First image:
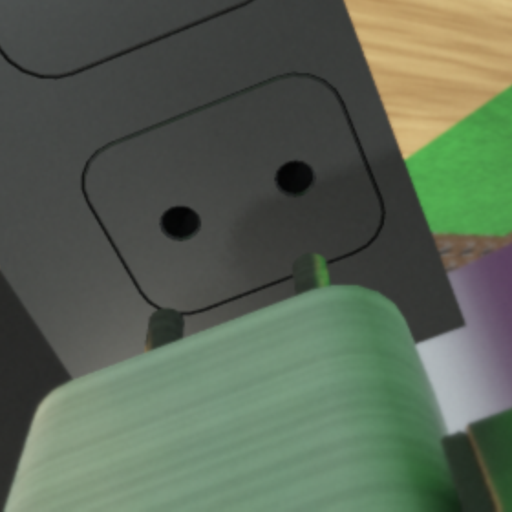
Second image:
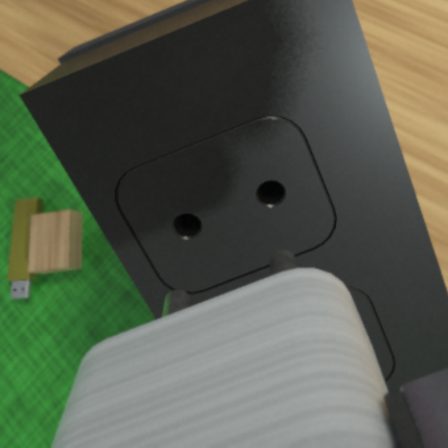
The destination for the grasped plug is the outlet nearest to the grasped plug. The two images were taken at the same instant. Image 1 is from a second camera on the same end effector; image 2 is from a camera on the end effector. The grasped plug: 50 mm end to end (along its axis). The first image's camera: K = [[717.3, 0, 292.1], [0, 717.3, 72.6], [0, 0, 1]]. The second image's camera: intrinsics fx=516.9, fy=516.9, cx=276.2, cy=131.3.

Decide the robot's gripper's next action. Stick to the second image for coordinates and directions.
It's lined up and straight, so slide it straight in.
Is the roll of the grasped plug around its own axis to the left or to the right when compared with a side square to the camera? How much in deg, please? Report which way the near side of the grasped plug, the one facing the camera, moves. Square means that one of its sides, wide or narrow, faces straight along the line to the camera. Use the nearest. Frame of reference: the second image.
left, 23 degrees
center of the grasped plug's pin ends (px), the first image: [237, 292]
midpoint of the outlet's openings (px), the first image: [237, 201]
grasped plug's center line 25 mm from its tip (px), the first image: [240, 468]
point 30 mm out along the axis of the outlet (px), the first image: [240, 337]
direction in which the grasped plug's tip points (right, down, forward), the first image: [-0.08, -0.35, 0.93]
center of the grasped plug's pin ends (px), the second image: [229, 278]
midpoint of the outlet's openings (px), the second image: [228, 210]
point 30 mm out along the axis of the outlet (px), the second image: [228, 305]
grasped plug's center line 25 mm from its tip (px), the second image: [230, 402]
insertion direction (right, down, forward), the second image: [-0.08, -0.35, 0.93]
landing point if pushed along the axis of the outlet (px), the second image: [230, 212]
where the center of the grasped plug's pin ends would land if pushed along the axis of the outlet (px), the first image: [236, 198]
